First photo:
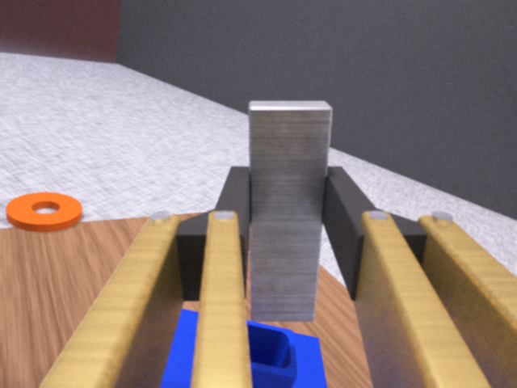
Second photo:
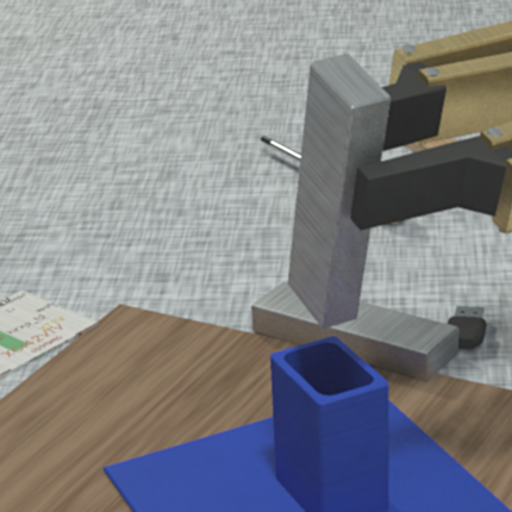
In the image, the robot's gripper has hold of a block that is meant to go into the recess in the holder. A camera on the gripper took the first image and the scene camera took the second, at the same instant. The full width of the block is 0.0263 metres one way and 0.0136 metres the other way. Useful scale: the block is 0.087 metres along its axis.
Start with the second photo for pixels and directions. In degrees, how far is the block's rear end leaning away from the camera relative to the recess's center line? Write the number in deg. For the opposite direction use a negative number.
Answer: -13

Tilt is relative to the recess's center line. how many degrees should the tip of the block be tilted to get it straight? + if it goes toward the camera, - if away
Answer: +13°

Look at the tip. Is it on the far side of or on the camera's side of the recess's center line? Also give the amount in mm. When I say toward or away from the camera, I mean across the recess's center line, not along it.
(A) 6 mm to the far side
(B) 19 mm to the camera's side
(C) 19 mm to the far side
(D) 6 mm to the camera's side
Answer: A

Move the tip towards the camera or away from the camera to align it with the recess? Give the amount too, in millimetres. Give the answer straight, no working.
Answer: 6 mm towards

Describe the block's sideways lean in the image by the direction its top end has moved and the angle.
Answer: Right, 7°

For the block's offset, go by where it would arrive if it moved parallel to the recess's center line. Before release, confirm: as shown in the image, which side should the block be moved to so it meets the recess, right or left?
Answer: Right
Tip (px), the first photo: (281, 310)
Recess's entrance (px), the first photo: (254, 343)
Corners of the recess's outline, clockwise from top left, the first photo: (221, 318), (288, 333), (291, 370), (215, 354)
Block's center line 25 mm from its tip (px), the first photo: (283, 262)
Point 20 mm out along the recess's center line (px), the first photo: (266, 310)
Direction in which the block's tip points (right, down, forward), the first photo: [0.00, 0.91, 0.40]
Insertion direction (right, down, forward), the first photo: [-0.25, 0.88, 0.39]
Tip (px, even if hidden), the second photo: (321, 301)
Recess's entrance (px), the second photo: (328, 368)
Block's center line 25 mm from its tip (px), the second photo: (329, 243)
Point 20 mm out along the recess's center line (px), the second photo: (326, 317)
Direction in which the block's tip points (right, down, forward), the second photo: [-0.01, 0.68, 0.74]
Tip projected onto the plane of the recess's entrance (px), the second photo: (323, 359)
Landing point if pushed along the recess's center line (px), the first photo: (267, 348)
